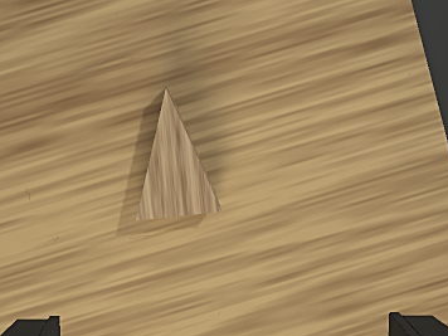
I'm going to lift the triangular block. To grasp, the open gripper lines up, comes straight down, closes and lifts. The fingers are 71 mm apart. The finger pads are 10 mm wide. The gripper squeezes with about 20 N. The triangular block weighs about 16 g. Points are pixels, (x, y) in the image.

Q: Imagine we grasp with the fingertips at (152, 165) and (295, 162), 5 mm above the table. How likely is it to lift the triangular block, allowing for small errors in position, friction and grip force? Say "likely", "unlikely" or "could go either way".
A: could go either way
